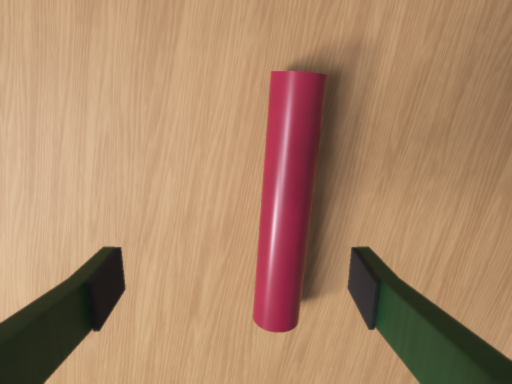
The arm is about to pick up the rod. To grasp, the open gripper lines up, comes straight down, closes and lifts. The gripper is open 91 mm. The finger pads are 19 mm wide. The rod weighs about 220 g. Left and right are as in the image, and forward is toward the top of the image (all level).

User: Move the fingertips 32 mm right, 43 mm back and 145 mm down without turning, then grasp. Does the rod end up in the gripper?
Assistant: Yes
